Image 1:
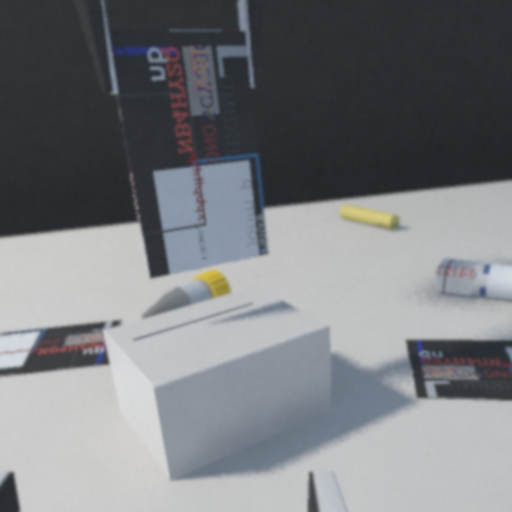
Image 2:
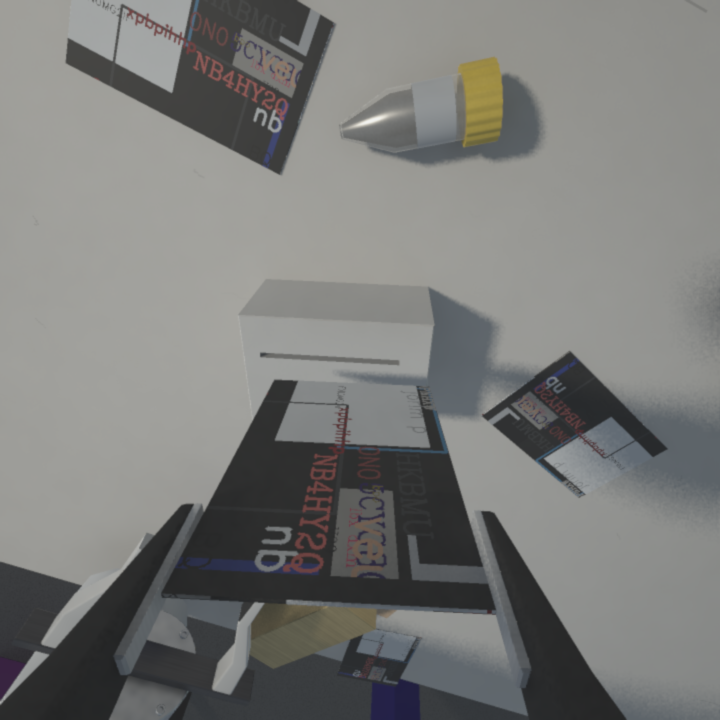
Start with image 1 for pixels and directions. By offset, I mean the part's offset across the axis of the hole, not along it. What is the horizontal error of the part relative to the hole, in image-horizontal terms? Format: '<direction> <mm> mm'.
right 8.8 mm
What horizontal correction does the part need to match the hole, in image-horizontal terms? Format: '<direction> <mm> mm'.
left 8.8 mm
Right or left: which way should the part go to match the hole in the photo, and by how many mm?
Left, 8.8 mm
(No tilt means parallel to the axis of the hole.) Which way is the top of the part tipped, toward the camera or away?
away
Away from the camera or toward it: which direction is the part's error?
Away from the camera.
